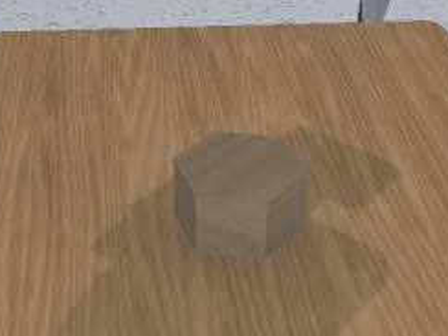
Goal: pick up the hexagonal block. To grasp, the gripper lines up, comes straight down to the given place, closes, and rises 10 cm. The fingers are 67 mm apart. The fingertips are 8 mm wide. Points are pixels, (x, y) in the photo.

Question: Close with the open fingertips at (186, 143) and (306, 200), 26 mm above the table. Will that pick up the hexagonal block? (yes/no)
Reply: yes
